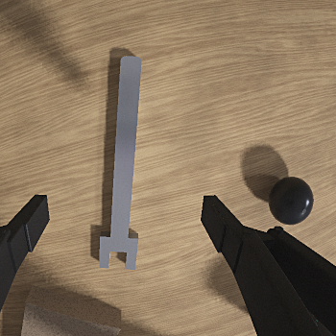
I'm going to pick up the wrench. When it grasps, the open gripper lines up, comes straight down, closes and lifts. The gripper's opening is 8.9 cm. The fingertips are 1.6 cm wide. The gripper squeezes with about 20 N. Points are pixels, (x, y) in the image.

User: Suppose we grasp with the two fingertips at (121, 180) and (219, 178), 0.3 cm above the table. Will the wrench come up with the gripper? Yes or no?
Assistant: No
